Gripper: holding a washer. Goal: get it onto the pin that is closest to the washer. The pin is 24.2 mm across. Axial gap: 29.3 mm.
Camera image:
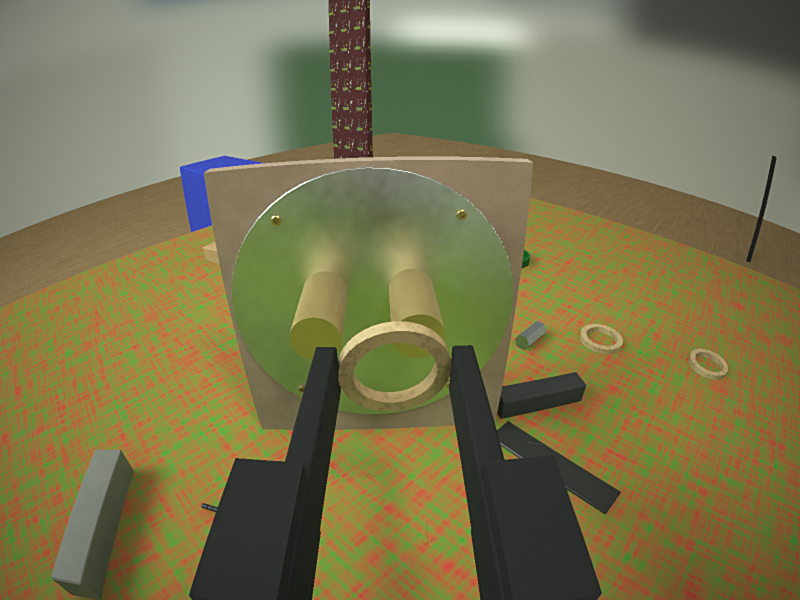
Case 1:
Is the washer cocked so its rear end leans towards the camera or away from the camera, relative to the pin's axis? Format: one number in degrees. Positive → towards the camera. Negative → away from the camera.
-6
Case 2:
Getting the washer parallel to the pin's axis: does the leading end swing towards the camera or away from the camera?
Away
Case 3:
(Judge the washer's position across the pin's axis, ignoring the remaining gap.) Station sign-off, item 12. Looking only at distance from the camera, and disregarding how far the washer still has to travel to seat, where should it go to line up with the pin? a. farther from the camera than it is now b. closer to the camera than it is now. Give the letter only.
a
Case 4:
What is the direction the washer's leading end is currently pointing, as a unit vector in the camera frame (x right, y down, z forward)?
[-0.12, -0.58, 0.81]
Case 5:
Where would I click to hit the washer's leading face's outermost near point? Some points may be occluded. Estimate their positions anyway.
(387, 321)
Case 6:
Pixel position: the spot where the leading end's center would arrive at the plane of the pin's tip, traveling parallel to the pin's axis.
(391, 323)
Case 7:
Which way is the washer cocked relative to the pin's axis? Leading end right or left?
Left
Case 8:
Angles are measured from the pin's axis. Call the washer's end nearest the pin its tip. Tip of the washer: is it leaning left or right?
Left.
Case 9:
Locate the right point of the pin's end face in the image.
(445, 333)
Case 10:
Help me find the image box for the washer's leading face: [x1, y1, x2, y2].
[337, 320, 448, 400]
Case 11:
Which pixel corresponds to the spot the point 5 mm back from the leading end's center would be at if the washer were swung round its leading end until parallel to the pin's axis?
(394, 372)
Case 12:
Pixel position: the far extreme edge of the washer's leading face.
(398, 400)
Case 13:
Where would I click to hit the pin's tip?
(418, 337)
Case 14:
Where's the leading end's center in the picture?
(393, 364)
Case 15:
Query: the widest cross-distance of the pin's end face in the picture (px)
53
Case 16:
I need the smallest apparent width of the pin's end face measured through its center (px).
43
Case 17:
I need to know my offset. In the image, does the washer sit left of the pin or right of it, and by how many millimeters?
Left of it, 11.6 mm
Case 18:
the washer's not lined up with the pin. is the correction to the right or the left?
to the right
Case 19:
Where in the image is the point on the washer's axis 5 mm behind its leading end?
(395, 373)
